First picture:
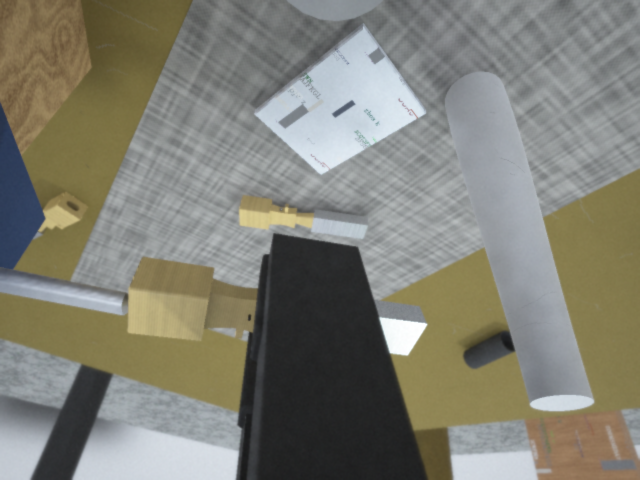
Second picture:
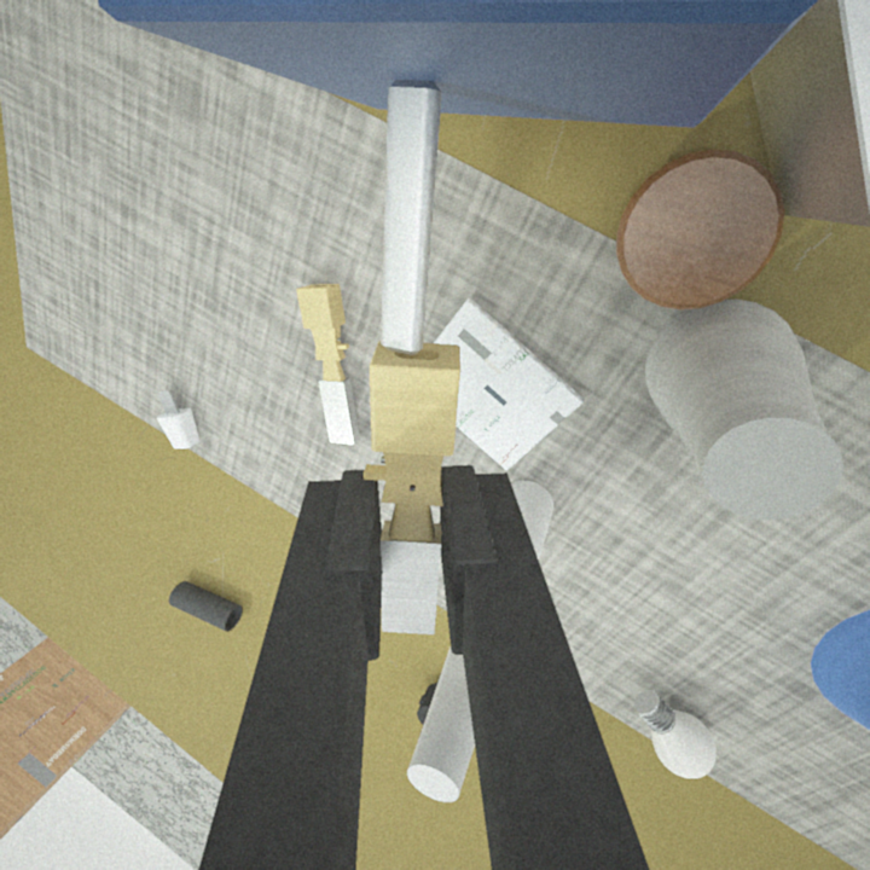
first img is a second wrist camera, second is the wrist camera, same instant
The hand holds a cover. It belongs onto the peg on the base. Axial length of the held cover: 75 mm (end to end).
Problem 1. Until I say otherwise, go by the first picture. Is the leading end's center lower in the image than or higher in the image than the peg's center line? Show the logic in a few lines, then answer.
Leading end at [134, 294], peg at [129, 304]
Gap along the axis ≈ 0.8 mm
Pushed straight on, it lands at [131, 293]
Its miss has a component of 11.4 px up in the image
Scale that way ≈ 4.26 px/mm
Offset = 11.4 / 4.26 = 2.7 mm
=> higher
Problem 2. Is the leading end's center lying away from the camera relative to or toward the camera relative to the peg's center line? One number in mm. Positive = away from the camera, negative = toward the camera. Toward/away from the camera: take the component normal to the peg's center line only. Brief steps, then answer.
The first picture: leading end at [134, 294], peg at [129, 304]
The second picture: leading end at [417, 354], peg at [401, 350]
Let g be the gap along the axis, d the offset away from the first picture's camera, and s the offset downward in the first picture
s ≈ -2.7 mm
In the first picture it looks 0.5 mm out along the axis: 0.98 g + 0.2 d = 0.5
In the second picture it looks 2.8 mm across the axis (right is positive): -0.68 d - 0.73 s = 2.8
Solving: g = 0.8 mm, d = -1.2 mm
=> -1.2
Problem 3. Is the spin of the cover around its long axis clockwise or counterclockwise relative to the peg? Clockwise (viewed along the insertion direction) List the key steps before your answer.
Across its leading end, its midline runs from [127, 312] to [141, 278]
Matched to the peg, that would run from [127, 317] to [141, 273]
So it's rolled about 19° clockwise
=> clockwise
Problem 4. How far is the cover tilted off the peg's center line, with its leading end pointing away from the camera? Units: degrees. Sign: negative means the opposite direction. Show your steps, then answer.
If it were straight, the cover would be seen about 79° from end-on
It's seen about 80° from end-on
Its rear end leans 80 - 79 = 1° away from the camera, so its leading end points toward the camera
=> -1
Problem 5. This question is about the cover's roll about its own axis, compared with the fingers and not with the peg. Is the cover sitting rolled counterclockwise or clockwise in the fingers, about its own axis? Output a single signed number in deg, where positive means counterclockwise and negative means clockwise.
+6
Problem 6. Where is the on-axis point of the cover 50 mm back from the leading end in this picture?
[330, 320]
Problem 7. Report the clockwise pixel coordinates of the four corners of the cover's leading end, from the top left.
[142, 254], [140, 299], [127, 334], [128, 288]
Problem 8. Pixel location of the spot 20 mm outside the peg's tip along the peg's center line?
[211, 320]
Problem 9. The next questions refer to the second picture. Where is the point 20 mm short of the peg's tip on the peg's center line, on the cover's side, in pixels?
[396, 449]
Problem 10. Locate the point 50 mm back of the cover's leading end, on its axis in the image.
[411, 554]
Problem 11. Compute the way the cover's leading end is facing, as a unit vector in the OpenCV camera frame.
[0.05, -0.84, -0.54]
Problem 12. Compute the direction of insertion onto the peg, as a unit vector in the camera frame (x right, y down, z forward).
[0.08, -0.87, -0.48]
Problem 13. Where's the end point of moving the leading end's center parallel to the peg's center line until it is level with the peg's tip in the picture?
[417, 349]
